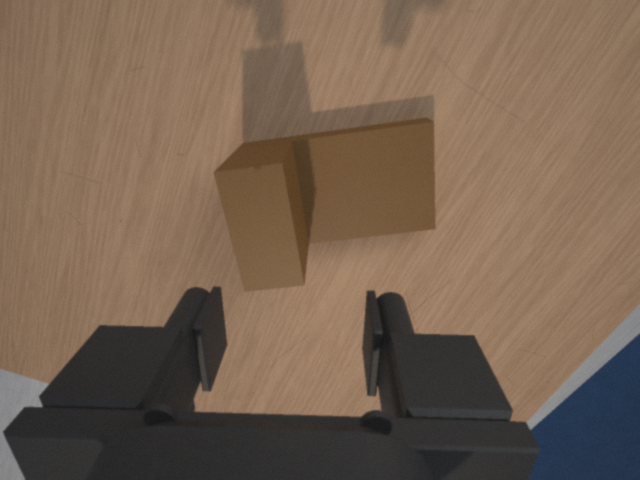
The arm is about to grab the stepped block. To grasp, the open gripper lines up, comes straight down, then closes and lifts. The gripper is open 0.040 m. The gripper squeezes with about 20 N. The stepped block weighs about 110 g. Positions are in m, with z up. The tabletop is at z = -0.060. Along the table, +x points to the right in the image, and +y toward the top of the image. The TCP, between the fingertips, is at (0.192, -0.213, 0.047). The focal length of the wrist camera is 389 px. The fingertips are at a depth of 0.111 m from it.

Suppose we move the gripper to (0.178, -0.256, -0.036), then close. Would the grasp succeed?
No.

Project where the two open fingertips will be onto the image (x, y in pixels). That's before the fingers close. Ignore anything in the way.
(246, 288) and (322, 290)

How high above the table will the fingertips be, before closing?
0.024 m

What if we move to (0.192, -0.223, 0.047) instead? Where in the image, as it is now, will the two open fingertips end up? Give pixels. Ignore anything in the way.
(228, 343) and (362, 347)

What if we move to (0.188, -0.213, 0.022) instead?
(231, 272) and (347, 275)

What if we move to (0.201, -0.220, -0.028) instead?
(285, 232) and (371, 234)
